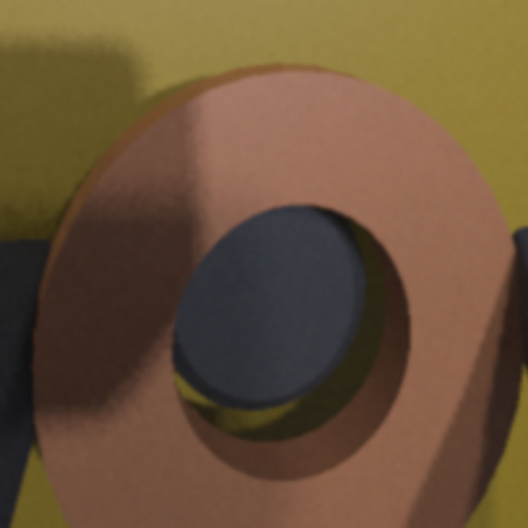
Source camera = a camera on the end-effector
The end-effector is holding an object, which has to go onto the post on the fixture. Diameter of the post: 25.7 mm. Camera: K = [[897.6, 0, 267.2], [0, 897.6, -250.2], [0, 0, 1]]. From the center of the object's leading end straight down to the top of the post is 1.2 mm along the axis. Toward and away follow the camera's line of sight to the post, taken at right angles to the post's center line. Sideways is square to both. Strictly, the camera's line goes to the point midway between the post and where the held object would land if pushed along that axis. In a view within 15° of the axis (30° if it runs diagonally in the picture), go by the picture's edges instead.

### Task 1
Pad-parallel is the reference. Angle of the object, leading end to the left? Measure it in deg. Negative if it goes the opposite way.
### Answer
14

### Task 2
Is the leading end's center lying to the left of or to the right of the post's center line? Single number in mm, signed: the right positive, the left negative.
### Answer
0.4

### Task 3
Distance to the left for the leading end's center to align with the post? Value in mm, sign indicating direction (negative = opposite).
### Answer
0.4

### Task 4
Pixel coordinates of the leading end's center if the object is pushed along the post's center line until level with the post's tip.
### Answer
(275, 306)

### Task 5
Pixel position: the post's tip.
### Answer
(266, 296)

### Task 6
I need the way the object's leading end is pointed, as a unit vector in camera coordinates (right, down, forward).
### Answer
[-0.23, 0.21, 0.95]

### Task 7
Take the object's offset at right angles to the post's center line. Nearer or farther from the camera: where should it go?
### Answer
nearer

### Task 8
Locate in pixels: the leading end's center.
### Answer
(278, 310)
